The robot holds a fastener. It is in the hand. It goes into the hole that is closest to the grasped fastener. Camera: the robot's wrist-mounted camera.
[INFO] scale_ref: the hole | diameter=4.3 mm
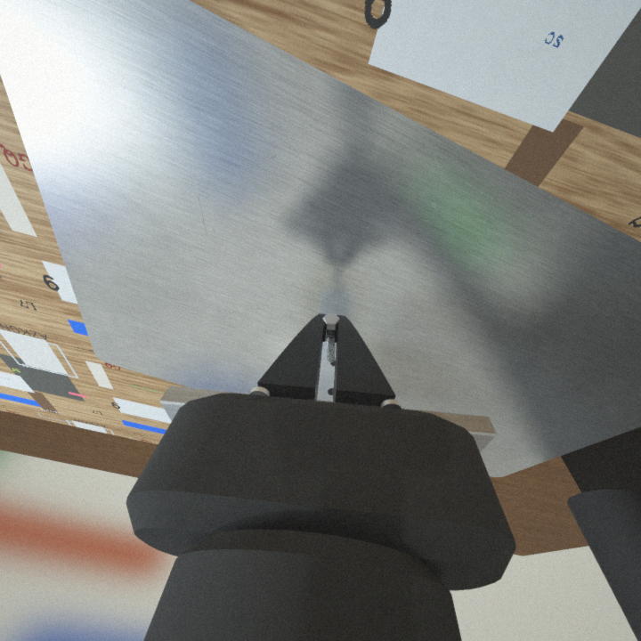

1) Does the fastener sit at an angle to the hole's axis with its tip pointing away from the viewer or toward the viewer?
away
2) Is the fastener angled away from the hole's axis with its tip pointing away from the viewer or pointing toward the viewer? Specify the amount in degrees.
9 degrees away
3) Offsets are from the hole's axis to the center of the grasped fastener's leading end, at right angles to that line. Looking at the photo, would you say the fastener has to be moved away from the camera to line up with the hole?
Yes
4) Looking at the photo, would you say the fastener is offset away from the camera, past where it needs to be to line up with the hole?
No
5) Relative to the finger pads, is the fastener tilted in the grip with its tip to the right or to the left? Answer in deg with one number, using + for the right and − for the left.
3
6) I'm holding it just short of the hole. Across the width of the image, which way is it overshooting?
To the left.
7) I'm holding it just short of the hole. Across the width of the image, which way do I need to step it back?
To the right.
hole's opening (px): (334, 363)
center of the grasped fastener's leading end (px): (330, 359)
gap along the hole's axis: 8.8 mm
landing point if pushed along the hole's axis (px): (331, 370)
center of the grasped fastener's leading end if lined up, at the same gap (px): (334, 352)
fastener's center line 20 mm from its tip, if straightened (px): (329, 331)
